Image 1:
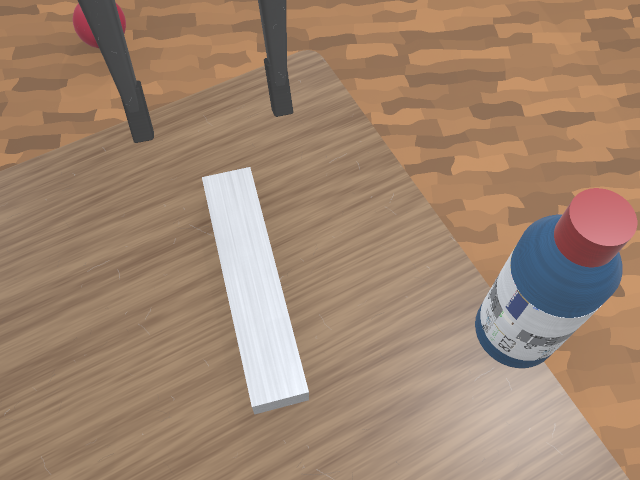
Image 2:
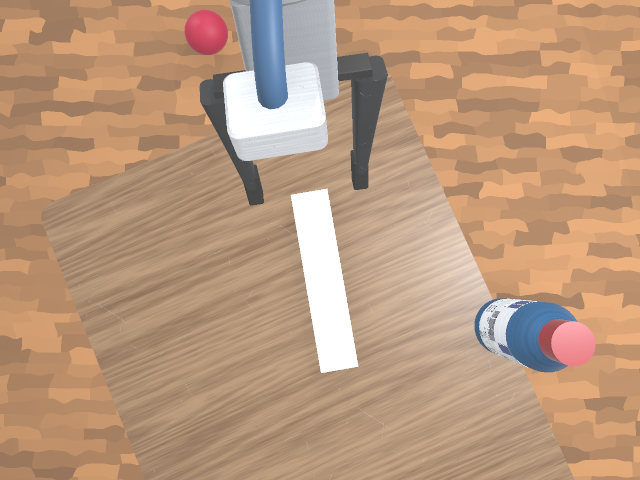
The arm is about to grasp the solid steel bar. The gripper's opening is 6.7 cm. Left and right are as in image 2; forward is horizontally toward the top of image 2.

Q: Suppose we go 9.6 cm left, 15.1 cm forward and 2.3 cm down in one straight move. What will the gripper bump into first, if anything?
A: Nothing
